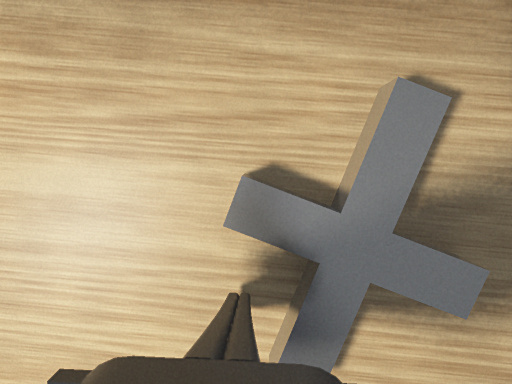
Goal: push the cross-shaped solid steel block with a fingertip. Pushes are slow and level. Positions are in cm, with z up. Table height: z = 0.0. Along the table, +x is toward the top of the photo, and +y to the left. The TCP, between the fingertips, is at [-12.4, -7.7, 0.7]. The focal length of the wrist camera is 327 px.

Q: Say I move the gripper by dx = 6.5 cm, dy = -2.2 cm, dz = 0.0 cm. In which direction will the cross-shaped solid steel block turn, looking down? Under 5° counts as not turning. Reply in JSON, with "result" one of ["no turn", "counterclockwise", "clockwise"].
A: {"result": "clockwise"}

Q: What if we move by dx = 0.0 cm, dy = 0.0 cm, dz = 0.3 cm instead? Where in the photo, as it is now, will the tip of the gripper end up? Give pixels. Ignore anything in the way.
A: [238, 306]

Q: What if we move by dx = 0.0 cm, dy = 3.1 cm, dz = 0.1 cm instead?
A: [172, 303]
